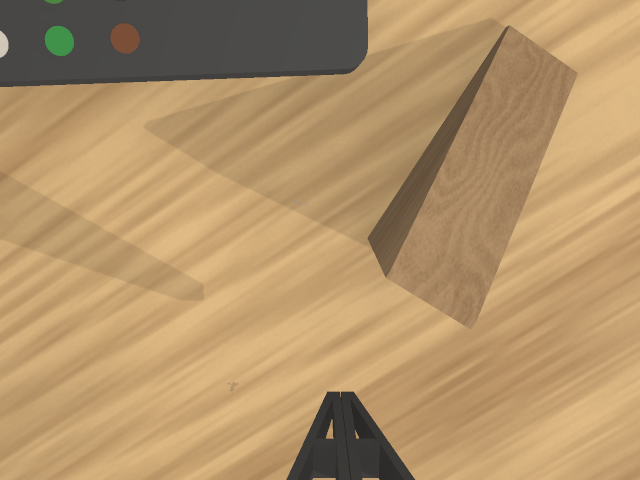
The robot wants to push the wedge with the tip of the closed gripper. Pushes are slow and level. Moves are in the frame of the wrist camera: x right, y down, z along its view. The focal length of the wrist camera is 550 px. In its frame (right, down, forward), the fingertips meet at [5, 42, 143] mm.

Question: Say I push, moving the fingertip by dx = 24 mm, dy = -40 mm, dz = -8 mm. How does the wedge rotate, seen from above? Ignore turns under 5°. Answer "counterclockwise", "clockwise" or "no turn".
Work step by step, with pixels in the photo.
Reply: The push goes from [340, 400] to [440, 248].
In the photo, it goes mostly up.
The center of mass is at [460, 194]. Projected to the push's height, it's at [475, 202].
The push's line passes through the center of mass.
Pushing up, through the center of mass, slides it with almost no turn.
Answer: no turn

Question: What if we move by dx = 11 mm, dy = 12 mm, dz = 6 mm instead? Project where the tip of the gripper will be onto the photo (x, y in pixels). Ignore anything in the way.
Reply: [381, 439]
